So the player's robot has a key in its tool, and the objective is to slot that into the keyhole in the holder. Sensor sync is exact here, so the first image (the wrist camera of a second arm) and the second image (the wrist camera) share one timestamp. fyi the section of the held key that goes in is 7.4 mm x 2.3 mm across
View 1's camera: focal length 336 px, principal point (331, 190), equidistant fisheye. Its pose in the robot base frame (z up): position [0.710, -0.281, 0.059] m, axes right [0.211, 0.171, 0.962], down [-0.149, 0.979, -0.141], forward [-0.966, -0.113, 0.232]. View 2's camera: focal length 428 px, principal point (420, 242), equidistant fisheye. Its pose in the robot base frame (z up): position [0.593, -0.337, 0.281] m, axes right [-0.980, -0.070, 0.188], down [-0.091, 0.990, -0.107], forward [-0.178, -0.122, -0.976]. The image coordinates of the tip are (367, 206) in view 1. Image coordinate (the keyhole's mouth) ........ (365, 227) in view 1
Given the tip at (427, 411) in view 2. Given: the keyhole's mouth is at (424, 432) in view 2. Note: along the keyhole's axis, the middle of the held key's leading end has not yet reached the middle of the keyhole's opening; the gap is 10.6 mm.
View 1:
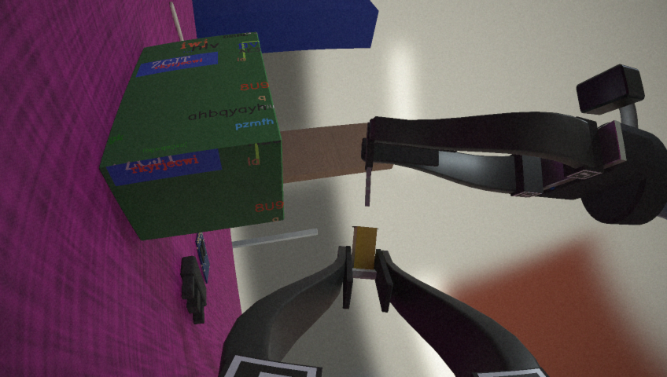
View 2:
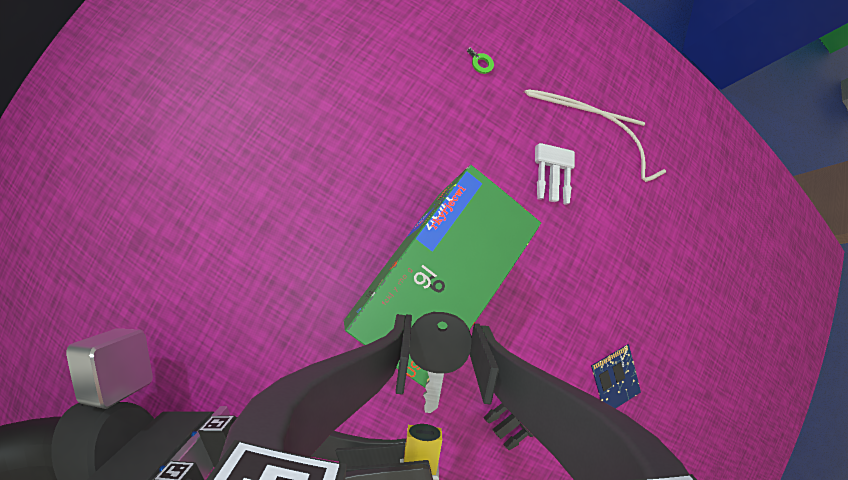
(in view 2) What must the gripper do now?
Turn the key 6° counterclockwise, as seen from its back end. Then slide it straight in.
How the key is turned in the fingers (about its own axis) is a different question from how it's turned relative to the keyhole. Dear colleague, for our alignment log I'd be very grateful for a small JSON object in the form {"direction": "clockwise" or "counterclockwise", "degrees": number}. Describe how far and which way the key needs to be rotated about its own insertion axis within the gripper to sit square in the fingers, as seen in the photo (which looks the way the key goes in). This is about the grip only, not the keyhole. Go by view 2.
{"direction": "counterclockwise", "degrees": 6}
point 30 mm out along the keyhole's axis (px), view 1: (370, 167)
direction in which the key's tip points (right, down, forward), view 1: [-0.07, 0.98, -0.20]
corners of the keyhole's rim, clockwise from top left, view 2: (415, 429), (433, 431), (434, 434), (415, 433)
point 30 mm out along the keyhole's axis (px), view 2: (434, 369)
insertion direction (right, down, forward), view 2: [-0.12, 0.98, 0.15]
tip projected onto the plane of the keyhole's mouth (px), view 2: (424, 432)
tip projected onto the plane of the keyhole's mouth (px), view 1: (365, 227)
